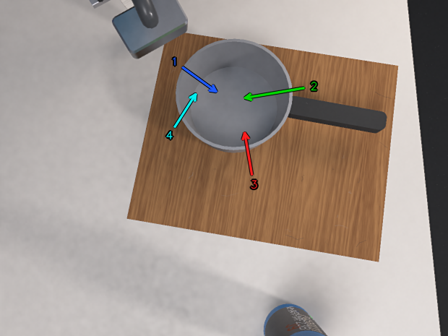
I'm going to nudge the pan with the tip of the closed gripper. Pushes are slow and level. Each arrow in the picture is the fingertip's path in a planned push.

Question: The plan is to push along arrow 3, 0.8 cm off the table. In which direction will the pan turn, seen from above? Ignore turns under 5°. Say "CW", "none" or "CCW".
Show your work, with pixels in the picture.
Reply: The push goes from (251, 174) to (244, 133).
In the picture, it goes mostly up.
The center of mass is at (240, 104).
The push's line passes through the center of mass.
Pushing up, through the center of mass, slides it with almost no turn.
Answer: none
